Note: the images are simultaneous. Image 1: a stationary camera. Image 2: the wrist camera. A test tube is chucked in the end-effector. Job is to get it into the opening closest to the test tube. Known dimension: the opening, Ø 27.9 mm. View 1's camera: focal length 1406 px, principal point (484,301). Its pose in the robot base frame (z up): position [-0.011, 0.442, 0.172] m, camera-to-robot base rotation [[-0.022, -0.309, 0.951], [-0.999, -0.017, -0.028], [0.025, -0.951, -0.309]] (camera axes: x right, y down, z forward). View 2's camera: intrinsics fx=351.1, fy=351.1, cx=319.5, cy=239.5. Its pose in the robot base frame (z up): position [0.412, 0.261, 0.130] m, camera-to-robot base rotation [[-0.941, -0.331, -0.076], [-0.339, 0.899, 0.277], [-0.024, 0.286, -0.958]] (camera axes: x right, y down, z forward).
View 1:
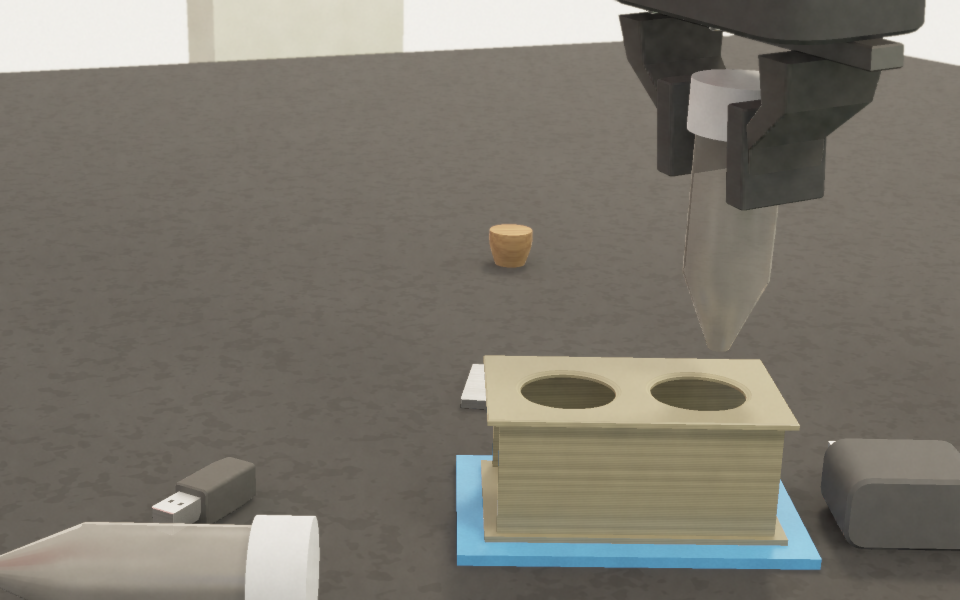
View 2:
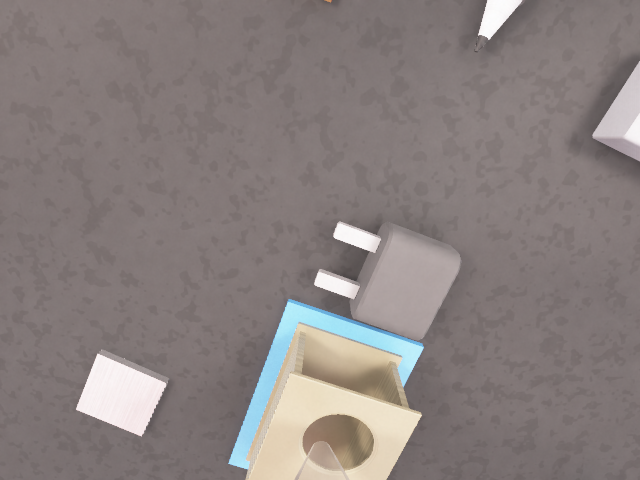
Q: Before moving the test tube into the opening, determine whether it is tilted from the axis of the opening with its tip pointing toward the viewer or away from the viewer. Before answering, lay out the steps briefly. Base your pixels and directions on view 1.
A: Tip at (718,347)
50 mm back along its center line: (735,184)
If it were straight, that would be at (731,182)
The difference has a component of 1.1 px toward the viewer
At about 0.78 px/mm, that's 1.1 / 0.78 = 1.4 mm
Its back end leans asin(1.4 / 50) = 2° that way, so its tip points away from the viewer
So: Away

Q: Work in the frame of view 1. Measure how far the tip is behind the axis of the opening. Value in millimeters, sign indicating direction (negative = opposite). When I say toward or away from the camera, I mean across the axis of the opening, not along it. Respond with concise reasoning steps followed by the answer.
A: View 1: tip at (718,347), opening at (698,390)
View 2: tip at (321,448), opening at (338,445)
Let g be the gap along the axis, d the offset away from view 1's camera, and s the offset to the right in view 1
s ≈ 4.8 mm
In view 1 it looks 13.2 mm out along the axis: 0.93 g + 0.36 d = 13.2
In view 2 it looks -6.0 mm across the axis (right is positive): -0.83 d + 0.55 s = -6.0
Solving: g = 10.2 mm, d = 10.4 mm
So: 10.4

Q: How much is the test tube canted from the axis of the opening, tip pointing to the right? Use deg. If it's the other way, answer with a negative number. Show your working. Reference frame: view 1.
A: Tip at (718,347)
50 mm back along its center line: (735,184)
If it were straight, that would be at (731,182)
The difference has a component of 4.0 px to the right
At about 3.57 px/mm, that's 4.0 / 3.57 = 1.1 mm
Its back end leans asin(1.1 / 50) = 1° that way, so its tip points to the left
So: -1

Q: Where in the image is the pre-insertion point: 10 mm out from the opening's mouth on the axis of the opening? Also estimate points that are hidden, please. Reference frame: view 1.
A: (700,358)

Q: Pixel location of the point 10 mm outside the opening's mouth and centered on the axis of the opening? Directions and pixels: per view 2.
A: (338,469)

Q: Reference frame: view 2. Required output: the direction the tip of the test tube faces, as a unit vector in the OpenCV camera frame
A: [-0.01, -0.28, 0.96]

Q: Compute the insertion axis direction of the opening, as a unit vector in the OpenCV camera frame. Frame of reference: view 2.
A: [0.02, -0.29, 0.96]

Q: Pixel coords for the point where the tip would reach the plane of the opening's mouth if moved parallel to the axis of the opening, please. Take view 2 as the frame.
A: (321,425)

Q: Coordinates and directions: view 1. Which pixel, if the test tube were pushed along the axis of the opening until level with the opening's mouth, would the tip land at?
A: (715,379)

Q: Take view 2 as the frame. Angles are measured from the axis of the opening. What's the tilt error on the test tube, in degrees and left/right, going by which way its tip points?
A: 2° left

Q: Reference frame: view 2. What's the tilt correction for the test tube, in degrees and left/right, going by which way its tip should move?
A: 2° right
